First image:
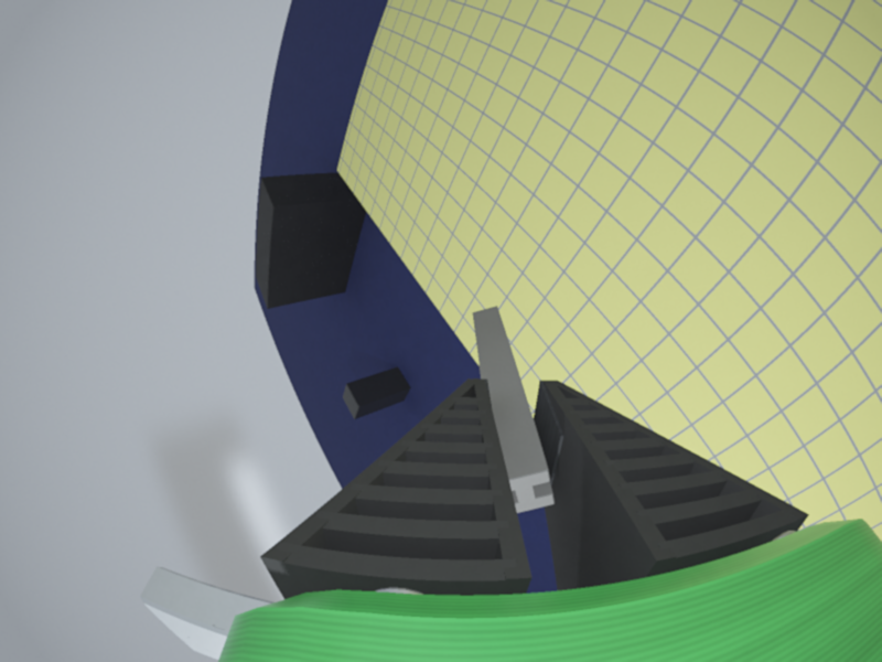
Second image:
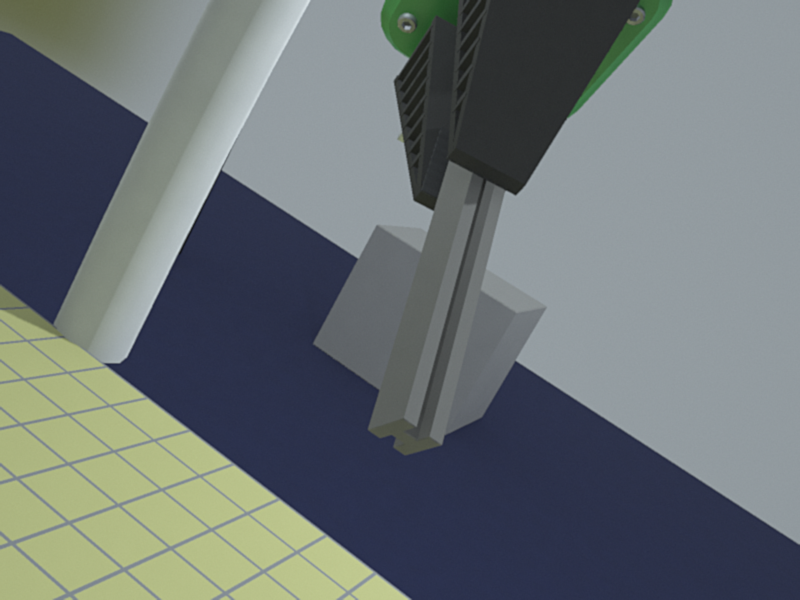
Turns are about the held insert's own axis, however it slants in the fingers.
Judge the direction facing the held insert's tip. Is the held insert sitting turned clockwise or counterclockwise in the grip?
clockwise
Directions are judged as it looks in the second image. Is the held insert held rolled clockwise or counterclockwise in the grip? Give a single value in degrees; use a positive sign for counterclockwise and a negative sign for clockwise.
-18
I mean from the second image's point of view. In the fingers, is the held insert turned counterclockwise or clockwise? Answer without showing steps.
clockwise
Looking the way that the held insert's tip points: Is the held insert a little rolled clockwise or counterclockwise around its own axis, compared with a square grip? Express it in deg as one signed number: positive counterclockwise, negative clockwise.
18
